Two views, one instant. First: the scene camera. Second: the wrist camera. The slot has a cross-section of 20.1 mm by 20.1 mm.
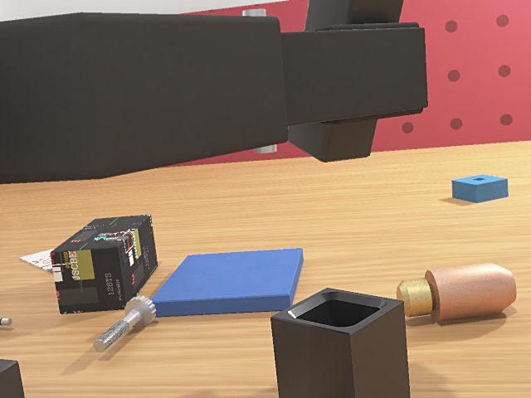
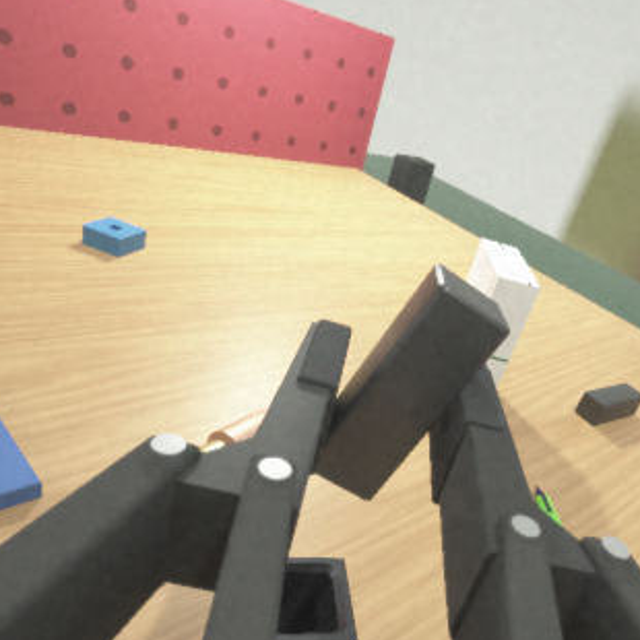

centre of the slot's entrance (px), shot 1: [337, 308]
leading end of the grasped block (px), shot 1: [327, 149]
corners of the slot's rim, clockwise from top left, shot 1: [290, 313], [329, 292], [383, 302], [345, 325]
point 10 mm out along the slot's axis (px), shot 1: [334, 276]
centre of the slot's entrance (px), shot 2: [302, 596]
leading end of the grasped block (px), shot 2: [340, 465]
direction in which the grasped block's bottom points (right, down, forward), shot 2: [-0.58, 0.74, 0.34]
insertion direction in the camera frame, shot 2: [-0.29, 0.83, 0.47]
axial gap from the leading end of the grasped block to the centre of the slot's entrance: 0.0479 m
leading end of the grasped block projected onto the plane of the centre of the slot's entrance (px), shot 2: [301, 590]
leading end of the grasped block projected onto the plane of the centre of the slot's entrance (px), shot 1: [341, 305]

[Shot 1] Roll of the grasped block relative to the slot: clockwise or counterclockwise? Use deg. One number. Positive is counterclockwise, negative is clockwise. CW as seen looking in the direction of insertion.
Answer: -14

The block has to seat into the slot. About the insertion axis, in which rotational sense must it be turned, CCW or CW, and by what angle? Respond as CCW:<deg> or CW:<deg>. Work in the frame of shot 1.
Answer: CCW:14

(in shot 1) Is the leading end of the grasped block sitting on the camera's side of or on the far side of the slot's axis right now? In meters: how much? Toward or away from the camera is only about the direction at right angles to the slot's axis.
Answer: far side, 0.0017 m

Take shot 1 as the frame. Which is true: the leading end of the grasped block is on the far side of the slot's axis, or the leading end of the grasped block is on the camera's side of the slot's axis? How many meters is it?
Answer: far side, 0.0017 m

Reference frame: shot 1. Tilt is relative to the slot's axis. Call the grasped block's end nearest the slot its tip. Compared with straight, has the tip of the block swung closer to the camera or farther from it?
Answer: farther

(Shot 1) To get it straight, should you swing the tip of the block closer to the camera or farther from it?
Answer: closer

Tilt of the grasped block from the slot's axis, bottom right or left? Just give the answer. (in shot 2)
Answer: left

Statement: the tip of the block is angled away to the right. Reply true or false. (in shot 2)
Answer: false
